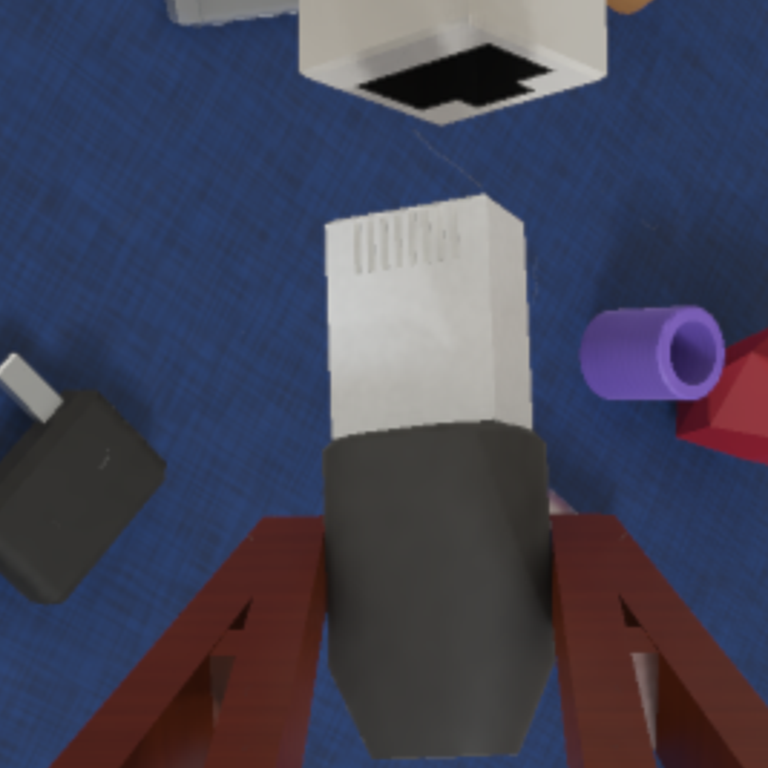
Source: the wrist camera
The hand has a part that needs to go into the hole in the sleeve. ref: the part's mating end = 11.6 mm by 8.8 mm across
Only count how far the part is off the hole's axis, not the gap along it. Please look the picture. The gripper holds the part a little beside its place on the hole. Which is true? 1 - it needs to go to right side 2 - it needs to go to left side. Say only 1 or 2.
1
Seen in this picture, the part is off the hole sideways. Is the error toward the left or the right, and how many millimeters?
Toward the left, 2.0 mm
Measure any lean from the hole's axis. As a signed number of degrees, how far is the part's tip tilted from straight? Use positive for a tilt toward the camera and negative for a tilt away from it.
-2°
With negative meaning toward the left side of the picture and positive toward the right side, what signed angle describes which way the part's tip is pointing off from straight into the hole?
-2°
